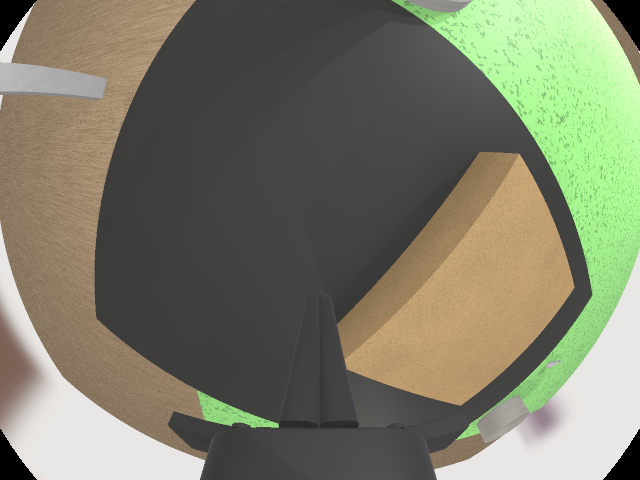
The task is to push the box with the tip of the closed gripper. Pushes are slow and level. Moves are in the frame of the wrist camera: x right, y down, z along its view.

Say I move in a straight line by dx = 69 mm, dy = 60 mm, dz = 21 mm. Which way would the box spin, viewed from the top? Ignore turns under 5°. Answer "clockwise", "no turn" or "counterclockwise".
counterclockwise

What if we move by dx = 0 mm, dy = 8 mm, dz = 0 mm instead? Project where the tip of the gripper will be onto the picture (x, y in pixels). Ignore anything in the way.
[318, 310]

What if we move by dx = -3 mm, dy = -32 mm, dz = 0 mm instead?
[314, 240]
